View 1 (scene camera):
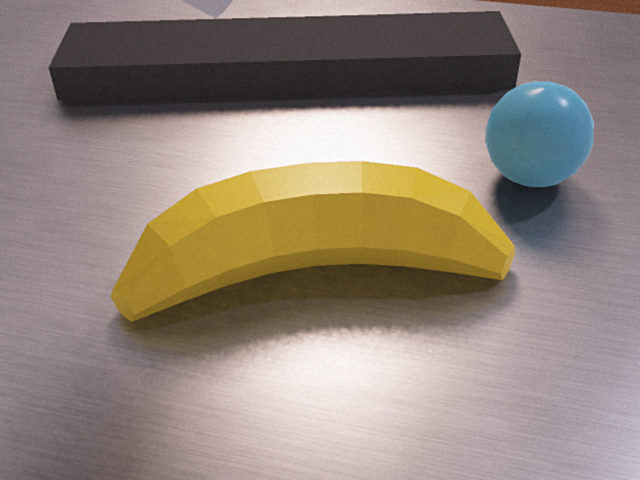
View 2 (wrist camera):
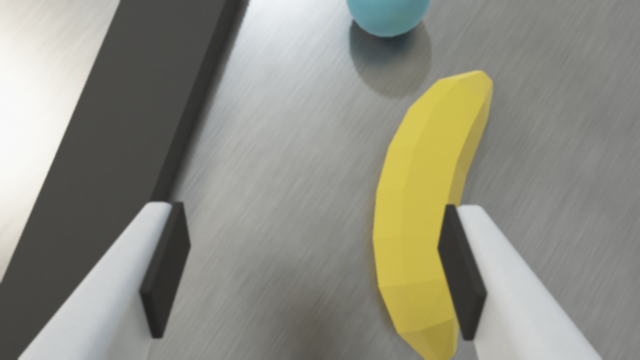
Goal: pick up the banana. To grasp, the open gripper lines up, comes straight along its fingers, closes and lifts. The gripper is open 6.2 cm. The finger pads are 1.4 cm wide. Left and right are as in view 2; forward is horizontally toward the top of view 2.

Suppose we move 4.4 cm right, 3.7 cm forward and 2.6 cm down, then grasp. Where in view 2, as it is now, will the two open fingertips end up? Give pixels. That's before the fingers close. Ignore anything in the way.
(356, 113) and (554, 115)

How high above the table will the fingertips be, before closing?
6.0 cm

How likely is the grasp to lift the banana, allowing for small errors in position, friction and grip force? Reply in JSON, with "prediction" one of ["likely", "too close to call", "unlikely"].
{"prediction": "unlikely"}
